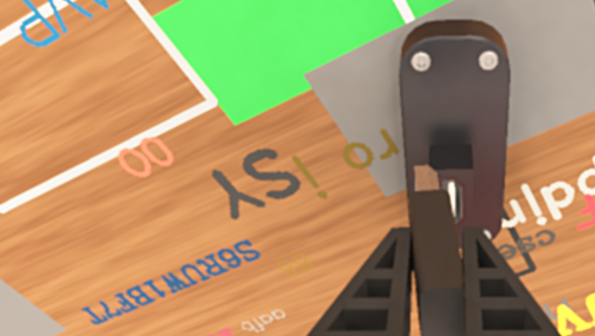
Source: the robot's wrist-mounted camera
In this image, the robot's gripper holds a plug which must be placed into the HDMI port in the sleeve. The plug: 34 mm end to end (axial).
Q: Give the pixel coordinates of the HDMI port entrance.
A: (451, 203)

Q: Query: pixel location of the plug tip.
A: (426, 190)

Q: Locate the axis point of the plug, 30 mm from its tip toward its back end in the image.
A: (440, 301)

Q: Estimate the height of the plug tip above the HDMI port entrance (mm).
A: 21.7 mm

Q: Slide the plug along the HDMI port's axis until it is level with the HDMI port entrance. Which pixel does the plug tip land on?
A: (427, 136)

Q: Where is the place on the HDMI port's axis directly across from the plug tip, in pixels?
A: (453, 260)

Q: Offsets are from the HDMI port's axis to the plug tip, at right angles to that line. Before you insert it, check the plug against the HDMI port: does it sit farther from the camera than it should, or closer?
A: Closer

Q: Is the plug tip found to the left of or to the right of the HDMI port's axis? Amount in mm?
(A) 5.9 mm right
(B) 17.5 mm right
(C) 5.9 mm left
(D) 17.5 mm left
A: C

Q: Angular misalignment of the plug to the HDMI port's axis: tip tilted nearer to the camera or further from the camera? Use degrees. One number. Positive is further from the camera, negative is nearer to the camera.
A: -6

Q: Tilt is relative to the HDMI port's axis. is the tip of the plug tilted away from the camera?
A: no

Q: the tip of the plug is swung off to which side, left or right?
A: left

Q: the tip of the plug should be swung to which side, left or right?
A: right
